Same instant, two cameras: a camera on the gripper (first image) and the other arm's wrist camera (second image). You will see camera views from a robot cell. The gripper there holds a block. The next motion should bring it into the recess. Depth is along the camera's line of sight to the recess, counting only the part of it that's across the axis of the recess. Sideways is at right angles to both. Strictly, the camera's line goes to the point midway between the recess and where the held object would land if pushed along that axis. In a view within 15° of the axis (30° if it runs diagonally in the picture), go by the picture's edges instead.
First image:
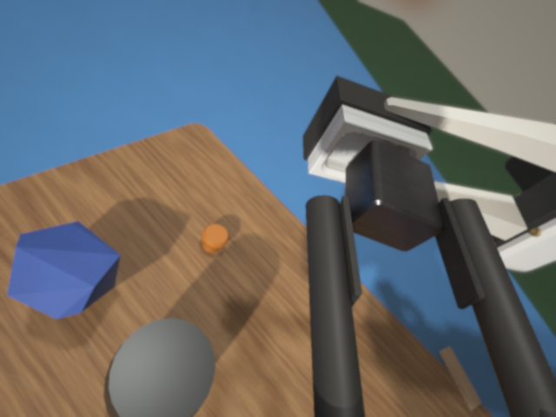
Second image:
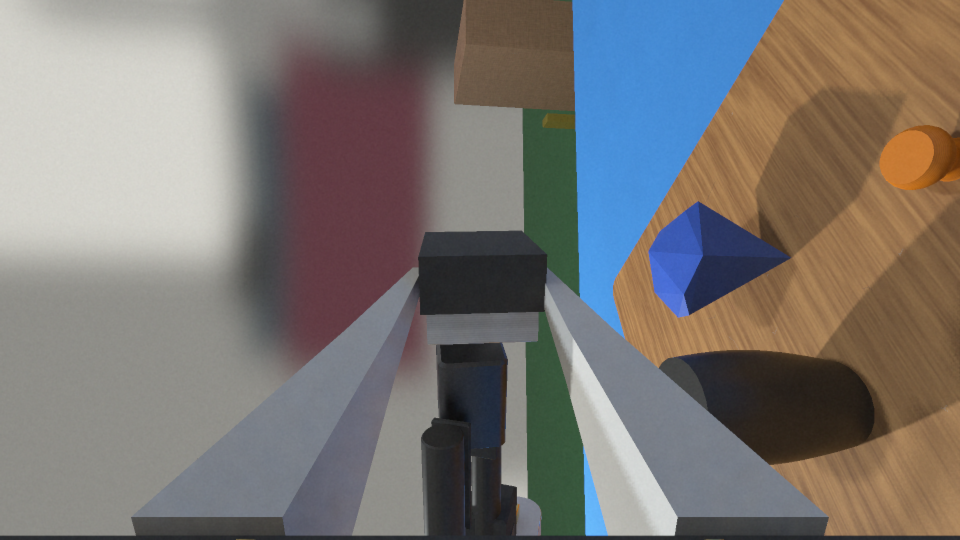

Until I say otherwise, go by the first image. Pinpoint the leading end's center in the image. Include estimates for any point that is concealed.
[386, 167]

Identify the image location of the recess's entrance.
[367, 162]

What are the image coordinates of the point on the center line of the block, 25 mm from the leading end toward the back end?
[391, 220]

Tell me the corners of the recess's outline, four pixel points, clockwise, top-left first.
[349, 133], [415, 153], [382, 186], [322, 170]

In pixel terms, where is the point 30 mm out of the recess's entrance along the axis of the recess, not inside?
[380, 227]

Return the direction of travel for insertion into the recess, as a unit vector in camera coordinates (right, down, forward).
[0.02, -0.82, 0.57]

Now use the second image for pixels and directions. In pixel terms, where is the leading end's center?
[469, 338]

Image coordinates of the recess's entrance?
[478, 320]

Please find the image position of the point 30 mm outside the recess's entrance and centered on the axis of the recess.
[478, 410]

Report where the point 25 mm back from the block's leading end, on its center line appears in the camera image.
[469, 409]

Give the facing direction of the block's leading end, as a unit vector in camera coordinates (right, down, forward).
[0.01, -0.93, -0.36]

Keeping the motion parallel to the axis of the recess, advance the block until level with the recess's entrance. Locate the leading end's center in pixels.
[469, 327]

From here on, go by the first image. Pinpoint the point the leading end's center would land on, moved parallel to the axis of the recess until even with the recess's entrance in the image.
[384, 160]

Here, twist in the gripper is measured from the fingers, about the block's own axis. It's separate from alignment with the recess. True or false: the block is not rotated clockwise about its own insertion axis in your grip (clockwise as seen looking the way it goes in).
False

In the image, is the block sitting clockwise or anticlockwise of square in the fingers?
clockwise

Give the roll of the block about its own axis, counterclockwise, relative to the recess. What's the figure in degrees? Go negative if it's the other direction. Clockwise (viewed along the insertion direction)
-3

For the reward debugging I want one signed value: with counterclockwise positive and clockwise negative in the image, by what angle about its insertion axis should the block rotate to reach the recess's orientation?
3°

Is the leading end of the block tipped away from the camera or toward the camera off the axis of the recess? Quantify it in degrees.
away, 5°

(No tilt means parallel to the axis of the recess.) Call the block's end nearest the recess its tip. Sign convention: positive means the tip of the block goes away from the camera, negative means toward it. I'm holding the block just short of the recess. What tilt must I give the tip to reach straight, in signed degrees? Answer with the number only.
-5
